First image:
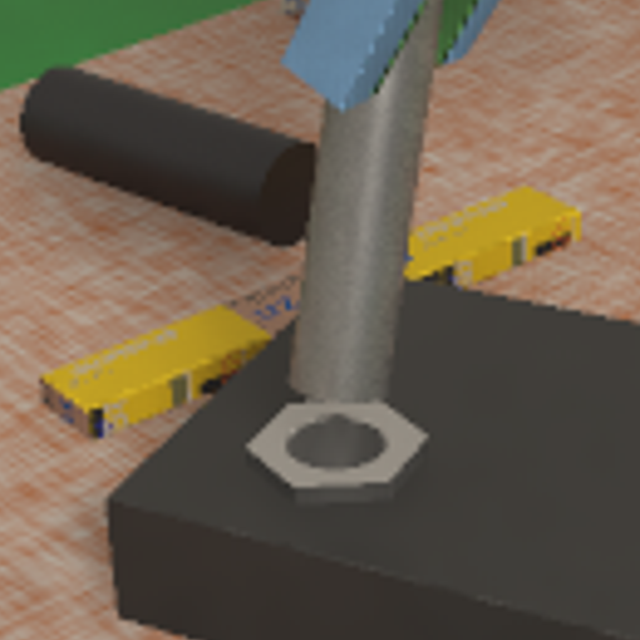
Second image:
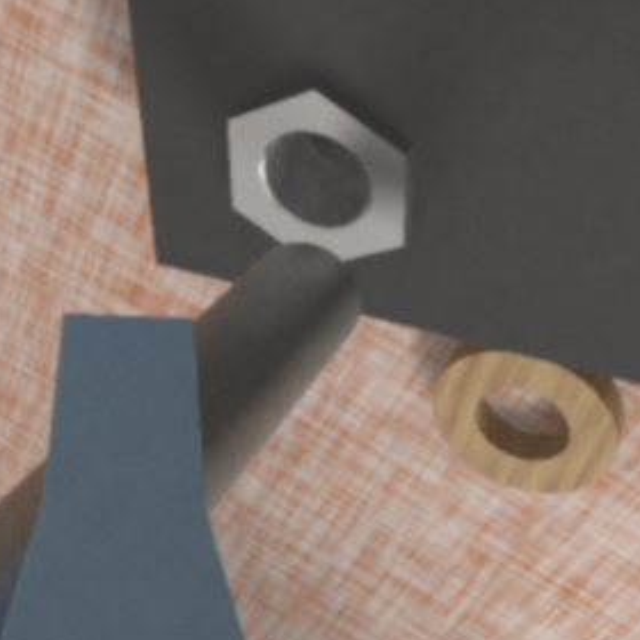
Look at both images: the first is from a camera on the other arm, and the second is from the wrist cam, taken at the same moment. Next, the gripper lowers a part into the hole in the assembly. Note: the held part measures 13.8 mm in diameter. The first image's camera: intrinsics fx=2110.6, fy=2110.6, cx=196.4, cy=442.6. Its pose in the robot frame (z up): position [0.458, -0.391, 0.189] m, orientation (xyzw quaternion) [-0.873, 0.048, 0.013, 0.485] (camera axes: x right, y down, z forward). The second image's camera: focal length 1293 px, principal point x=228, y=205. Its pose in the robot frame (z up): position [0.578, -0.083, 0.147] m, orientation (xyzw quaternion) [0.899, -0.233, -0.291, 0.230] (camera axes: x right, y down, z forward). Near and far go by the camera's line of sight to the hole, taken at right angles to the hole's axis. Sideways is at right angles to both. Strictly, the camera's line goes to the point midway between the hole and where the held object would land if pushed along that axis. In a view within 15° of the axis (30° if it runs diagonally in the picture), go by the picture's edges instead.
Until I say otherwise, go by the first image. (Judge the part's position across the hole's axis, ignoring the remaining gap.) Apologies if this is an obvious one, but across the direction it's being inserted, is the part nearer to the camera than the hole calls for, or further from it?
nearer
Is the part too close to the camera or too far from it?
Too close
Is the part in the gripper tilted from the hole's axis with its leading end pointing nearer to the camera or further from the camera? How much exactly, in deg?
Nearer, 14.1 deg
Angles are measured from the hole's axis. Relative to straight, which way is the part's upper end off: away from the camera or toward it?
Its upper end is off away from the camera.
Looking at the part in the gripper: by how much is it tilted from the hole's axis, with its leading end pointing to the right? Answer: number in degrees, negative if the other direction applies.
-9.5
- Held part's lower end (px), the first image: x=337, y=387
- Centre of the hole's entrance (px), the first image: x=336, y=441
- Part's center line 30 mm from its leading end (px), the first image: x=366, y=176
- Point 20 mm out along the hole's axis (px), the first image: x=332, y=321
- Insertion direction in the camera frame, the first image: [0.07, 0.85, 0.53]
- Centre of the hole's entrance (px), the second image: x=315, y=182
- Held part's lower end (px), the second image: x=305, y=297
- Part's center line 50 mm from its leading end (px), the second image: x=109, y=510
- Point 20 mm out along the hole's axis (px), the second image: x=250, y=278
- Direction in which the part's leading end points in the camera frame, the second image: [0.38, -0.30, 0.87]
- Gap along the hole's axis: 13.6 mm
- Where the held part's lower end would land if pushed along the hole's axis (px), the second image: x=345, y=232
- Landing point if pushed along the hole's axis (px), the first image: x=341, y=470
